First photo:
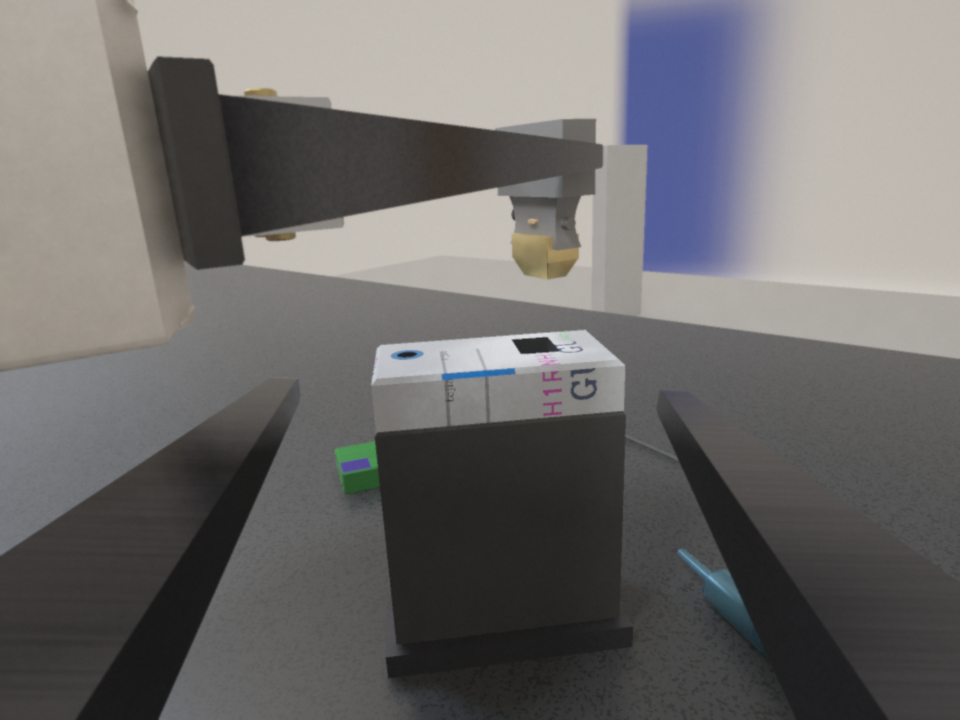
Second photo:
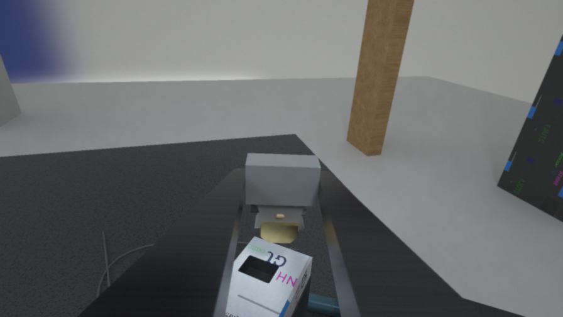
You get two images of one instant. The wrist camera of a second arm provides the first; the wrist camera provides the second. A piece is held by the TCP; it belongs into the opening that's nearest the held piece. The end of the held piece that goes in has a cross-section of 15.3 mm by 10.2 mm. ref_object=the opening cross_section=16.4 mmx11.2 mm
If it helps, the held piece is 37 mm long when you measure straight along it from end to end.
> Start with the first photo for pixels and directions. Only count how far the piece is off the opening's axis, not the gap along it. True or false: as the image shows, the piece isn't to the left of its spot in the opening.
True

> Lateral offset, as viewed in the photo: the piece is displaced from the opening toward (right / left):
Right

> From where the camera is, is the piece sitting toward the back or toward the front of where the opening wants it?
front
